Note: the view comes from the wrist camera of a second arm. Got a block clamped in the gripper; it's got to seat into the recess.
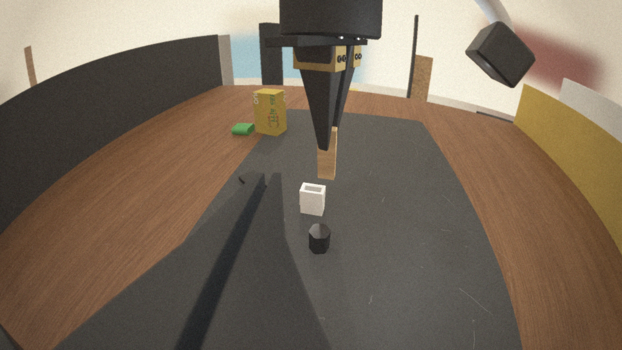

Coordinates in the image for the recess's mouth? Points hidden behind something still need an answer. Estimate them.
(312, 188)

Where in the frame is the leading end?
(326, 177)

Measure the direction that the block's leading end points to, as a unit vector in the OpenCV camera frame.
[0.05, 0.72, 0.69]

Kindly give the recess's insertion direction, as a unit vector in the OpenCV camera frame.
[0.01, 0.83, 0.56]

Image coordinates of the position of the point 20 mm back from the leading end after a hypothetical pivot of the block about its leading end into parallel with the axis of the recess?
(327, 159)

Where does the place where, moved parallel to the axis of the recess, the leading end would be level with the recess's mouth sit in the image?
(325, 189)

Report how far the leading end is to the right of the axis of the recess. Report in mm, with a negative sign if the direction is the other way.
+13

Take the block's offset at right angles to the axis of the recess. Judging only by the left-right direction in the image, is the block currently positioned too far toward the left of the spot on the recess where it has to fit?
No

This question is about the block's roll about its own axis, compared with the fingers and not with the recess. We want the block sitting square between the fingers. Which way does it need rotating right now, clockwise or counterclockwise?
It needs rotating clockwise, by 16°.

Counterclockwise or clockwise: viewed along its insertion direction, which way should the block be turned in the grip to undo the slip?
It should be turned clockwise in the grip.

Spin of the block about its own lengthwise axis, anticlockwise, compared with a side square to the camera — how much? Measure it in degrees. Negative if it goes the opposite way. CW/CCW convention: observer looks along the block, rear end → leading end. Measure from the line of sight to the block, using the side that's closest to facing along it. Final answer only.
-10

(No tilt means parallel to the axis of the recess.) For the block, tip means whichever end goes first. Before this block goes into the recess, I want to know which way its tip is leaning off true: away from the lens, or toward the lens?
Away from the lens

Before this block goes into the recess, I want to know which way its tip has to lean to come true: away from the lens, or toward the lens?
Toward the lens
